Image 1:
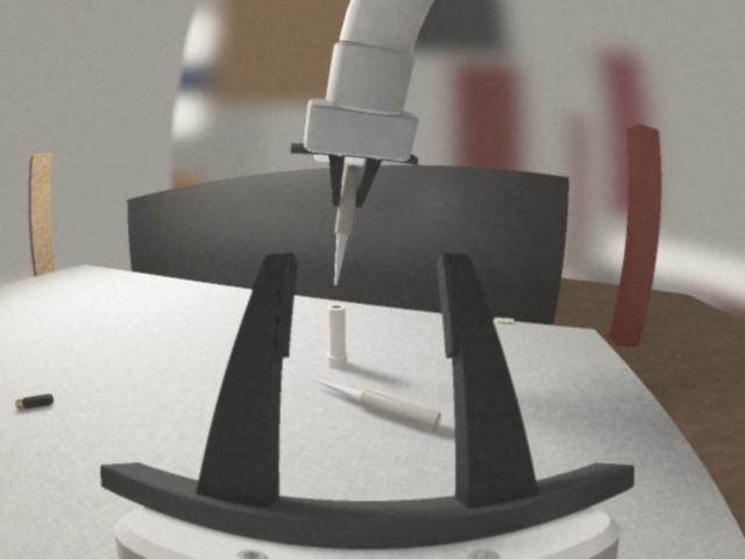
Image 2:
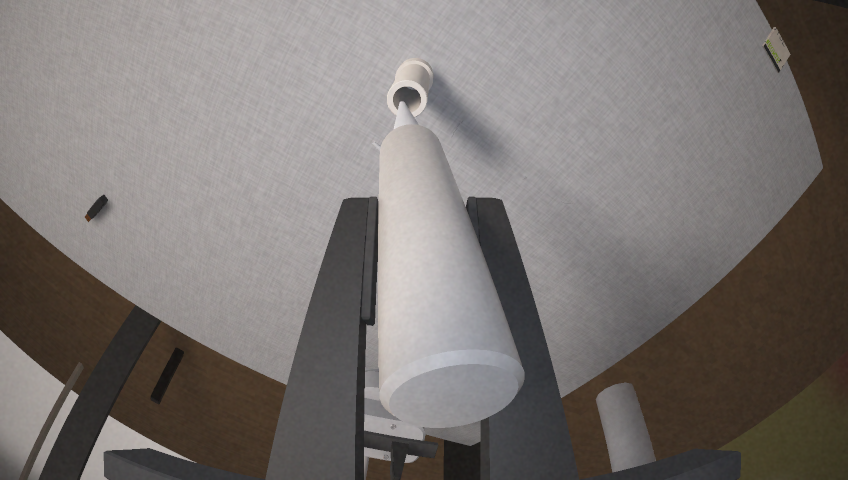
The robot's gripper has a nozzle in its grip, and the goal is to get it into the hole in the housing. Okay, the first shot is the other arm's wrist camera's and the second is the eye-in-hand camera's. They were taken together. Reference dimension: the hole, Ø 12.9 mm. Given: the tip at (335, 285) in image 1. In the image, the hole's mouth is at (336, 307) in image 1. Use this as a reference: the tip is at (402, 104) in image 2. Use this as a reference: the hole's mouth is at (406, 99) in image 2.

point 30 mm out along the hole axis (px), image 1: (336, 278)
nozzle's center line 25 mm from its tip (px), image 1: (338, 261)
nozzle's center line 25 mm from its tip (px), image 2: (405, 122)
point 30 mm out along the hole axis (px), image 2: (400, 118)
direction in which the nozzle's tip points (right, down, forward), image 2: [-0.10, -0.58, 0.81]
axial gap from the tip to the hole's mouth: 22.4 mm
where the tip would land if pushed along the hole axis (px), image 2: (406, 92)
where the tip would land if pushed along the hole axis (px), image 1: (335, 305)

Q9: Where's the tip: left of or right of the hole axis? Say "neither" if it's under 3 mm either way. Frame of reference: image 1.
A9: neither

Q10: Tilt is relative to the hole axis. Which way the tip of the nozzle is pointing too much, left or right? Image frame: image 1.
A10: It points too much to the left.

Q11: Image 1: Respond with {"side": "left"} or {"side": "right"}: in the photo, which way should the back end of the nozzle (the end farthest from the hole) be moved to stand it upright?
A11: {"side": "left"}

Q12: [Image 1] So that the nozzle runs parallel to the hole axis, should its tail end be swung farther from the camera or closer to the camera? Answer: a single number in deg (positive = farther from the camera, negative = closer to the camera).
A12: -1

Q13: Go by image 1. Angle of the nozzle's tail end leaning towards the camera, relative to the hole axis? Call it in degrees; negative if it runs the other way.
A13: -1

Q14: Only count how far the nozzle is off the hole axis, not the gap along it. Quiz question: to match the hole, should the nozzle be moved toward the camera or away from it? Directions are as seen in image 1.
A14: Toward it

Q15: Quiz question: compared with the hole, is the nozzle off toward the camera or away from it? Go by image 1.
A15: Away from it

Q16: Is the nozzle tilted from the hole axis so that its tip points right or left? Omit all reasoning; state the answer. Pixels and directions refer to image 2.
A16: left
